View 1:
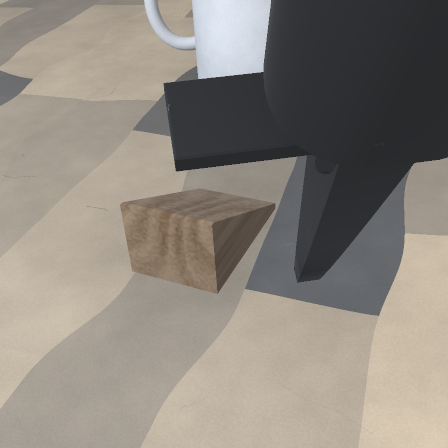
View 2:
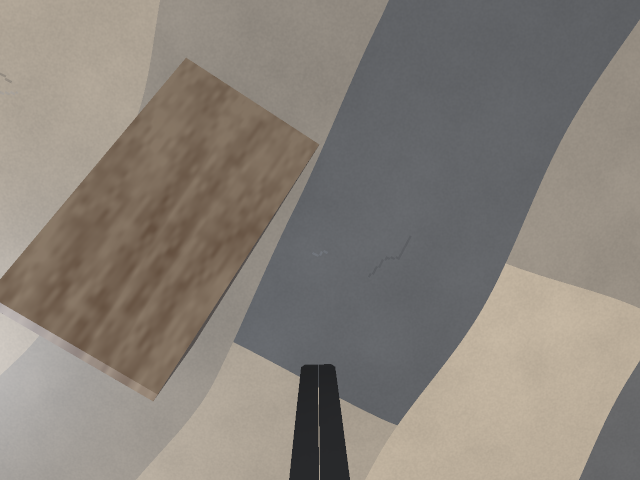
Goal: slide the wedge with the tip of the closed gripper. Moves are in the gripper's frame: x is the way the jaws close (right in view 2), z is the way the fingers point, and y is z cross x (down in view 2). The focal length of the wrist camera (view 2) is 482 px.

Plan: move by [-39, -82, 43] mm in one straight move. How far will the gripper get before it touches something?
About 36 mm

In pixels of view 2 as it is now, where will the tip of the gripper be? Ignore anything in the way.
[165, 34]
